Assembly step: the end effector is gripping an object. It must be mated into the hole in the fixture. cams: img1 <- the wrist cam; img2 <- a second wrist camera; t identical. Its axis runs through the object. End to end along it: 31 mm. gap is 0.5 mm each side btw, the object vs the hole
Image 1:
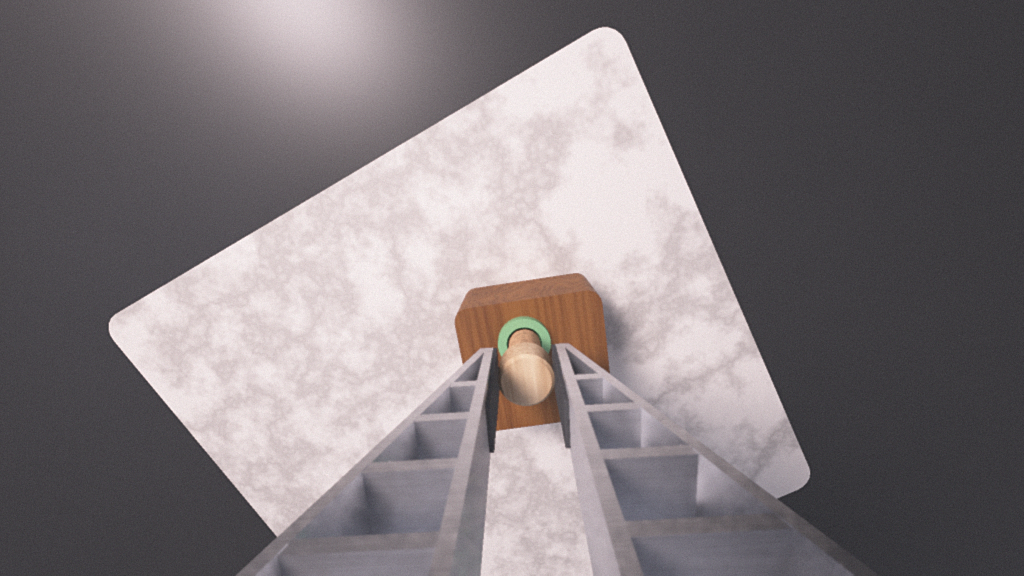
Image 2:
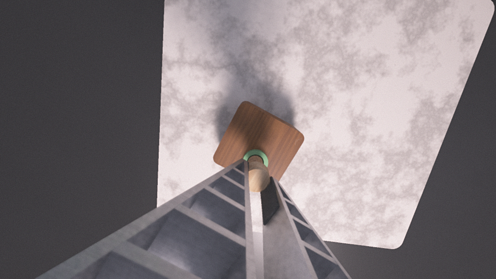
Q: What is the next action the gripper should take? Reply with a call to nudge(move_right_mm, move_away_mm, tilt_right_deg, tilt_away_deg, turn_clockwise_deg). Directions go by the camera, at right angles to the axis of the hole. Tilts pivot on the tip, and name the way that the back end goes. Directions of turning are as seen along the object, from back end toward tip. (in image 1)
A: nudge(-0.1, 0.0, 0, 0, 0)
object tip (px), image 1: x=524, y=344
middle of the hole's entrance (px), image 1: x=524, y=344
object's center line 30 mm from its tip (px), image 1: x=526, y=380
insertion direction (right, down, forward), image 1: [0.00, -0.24, 0.97]
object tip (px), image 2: x=255, y=162
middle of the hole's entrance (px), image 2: x=255, y=162
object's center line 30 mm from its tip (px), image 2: x=256, y=179
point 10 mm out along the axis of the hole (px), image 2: x=255, y=167
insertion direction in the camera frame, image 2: [0.00, -0.24, 0.97]
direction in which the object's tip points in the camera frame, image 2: [0.00, -0.24, 0.97]
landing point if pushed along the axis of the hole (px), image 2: x=255, y=162
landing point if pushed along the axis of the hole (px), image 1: x=524, y=344
